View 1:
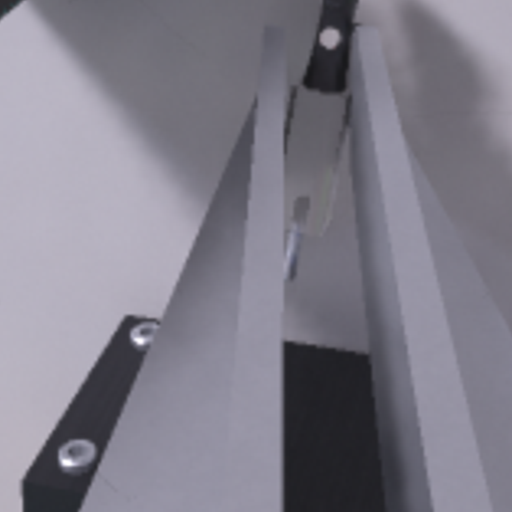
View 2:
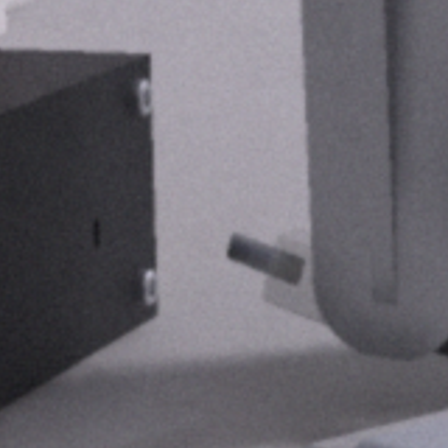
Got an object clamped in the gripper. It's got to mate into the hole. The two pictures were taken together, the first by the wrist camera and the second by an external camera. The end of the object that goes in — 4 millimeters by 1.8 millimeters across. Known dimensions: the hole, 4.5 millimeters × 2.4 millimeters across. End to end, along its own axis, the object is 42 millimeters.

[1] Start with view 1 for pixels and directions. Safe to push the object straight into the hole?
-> No. Tilt the object's rear end 9° left and 14° towards the camera, pivoting on its tip. Twist it 2° clockwise, as seen from its rear end. Shift the object 7 mm left and 3 mm away from the camera. Then push it straight in.

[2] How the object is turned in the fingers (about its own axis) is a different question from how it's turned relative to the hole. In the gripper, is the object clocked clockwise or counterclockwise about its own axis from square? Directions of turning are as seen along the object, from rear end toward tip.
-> Clockwise

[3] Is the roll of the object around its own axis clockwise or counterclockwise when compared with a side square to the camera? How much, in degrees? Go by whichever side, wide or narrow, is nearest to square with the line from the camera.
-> Hard to tell from this view: probably between 22° clockwise and 20° counterclockwise. A closer look or another angle would help.
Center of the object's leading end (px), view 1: x=288, y=276
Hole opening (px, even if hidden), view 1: x=230, y=404
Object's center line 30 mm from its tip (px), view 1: x=331, y=47
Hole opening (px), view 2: x=96, y=233
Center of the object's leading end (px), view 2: x=230, y=245
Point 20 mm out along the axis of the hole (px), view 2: x=233, y=241
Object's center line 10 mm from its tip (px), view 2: x=297, y=271
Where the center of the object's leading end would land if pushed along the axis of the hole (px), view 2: x=72, y=235
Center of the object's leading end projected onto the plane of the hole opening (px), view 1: x=284, y=420
